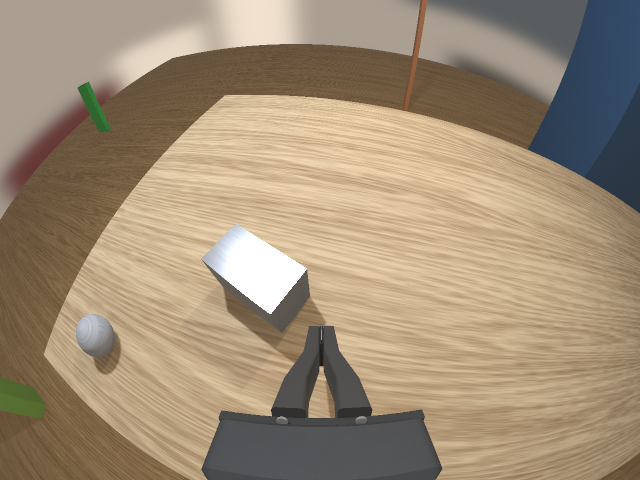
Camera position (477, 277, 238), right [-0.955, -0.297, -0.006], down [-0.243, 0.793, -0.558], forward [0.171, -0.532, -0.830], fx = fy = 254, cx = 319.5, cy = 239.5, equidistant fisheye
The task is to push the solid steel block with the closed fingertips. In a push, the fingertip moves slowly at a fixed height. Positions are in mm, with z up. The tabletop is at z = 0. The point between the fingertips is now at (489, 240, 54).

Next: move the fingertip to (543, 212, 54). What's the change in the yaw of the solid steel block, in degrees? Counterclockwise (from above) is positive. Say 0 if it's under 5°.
0

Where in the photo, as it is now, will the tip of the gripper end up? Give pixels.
(266, 283)

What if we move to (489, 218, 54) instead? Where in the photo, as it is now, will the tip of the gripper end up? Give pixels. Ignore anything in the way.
(329, 310)

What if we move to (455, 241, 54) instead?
(366, 350)
